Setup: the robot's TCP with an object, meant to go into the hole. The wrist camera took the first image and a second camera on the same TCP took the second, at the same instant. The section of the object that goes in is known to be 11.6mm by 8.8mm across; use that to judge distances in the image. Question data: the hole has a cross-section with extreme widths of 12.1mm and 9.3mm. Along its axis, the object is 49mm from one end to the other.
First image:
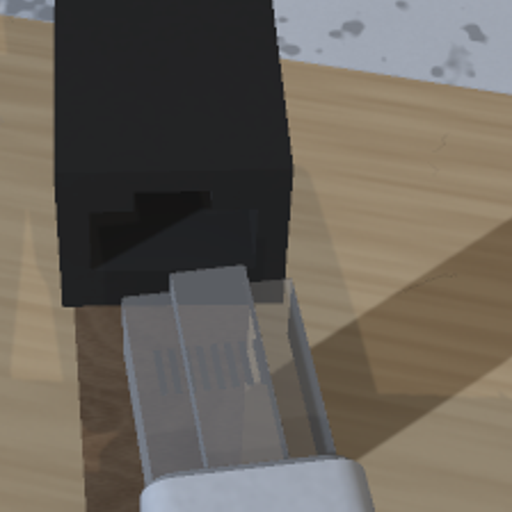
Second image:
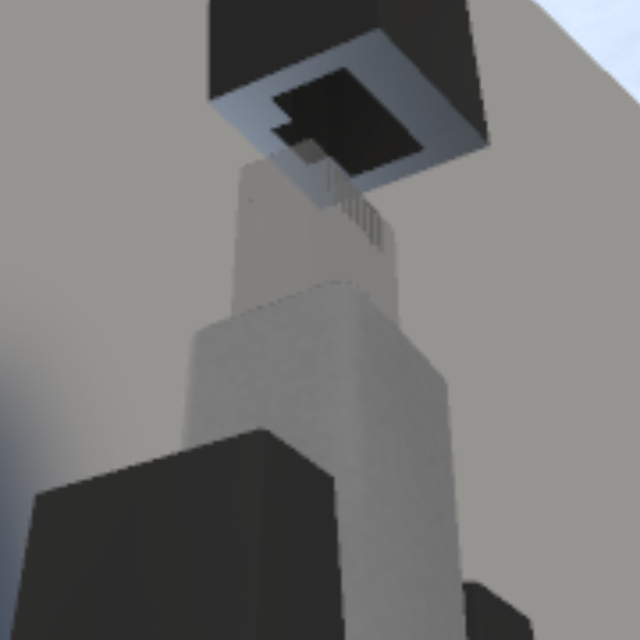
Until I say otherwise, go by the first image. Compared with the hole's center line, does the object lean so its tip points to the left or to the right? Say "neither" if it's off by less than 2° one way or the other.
left

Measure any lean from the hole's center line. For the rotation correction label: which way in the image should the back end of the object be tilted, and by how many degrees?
Left, 7°

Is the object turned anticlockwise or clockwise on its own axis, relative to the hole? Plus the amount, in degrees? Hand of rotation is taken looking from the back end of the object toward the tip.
0°

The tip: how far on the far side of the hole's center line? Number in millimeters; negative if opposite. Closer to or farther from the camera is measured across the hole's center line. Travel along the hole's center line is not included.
-2.0

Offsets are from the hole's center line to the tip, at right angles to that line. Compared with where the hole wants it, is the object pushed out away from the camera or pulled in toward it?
Pulled in
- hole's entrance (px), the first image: [172, 241]
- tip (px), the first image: [205, 312]
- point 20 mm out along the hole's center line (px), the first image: [187, 492]
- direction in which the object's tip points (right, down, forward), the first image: [-0.09, -0.68, 0.73]
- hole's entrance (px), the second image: [348, 124]
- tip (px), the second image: [317, 197]
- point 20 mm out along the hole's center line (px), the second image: [364, 343]
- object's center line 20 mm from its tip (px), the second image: [316, 420]
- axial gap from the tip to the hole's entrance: 7.7 mm
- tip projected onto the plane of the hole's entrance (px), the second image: [313, 120]
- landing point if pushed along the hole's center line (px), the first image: [199, 223]
